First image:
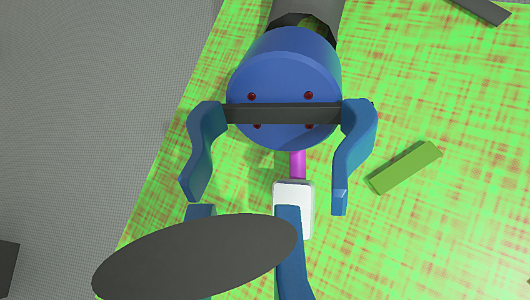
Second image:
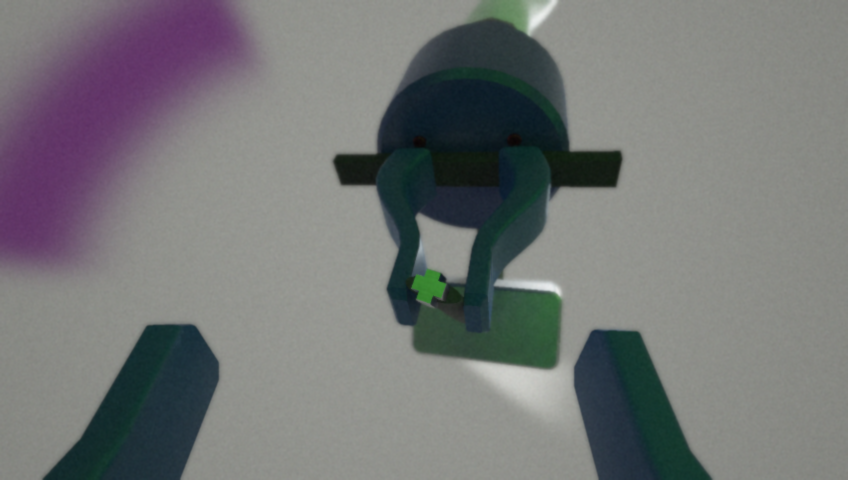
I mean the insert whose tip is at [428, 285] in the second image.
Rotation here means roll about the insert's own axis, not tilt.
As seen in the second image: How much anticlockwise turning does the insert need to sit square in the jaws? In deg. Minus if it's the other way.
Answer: 14
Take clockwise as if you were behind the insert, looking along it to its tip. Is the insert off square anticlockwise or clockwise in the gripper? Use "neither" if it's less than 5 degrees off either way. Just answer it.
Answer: Anticlockwise
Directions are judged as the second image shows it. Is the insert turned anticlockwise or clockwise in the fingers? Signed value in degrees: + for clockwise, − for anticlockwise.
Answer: 14
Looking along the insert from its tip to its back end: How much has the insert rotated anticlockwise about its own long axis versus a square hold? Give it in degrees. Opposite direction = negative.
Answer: -14
